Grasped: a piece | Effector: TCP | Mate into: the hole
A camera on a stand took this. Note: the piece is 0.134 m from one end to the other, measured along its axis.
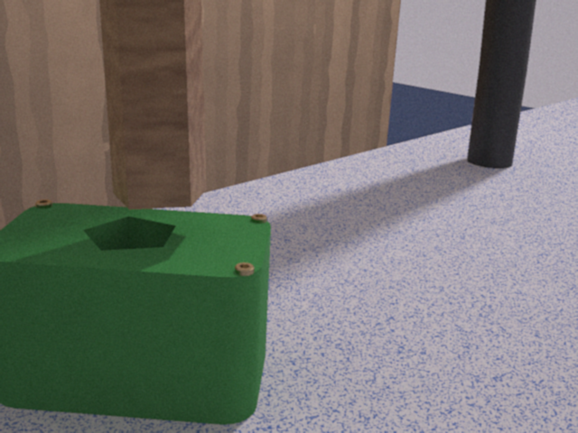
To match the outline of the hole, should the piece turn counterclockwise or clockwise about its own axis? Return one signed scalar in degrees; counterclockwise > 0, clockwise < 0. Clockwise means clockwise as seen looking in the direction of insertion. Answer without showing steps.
5

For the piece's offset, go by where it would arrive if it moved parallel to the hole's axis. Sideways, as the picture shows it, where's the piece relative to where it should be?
Too far right

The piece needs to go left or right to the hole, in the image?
Left

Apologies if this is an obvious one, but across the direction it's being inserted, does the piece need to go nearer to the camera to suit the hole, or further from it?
further

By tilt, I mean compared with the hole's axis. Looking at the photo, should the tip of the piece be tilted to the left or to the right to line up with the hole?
To the left.

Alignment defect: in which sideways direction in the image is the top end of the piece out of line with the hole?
Left
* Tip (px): (160, 196)
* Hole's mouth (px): (130, 233)
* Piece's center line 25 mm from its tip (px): (157, 130)
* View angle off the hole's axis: 68°
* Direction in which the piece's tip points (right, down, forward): [-0.01, 0.95, 0.32]
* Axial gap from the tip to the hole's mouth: 15.6 mm
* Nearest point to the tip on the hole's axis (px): (129, 194)
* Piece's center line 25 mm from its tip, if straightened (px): (159, 130)
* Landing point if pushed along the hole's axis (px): (161, 234)
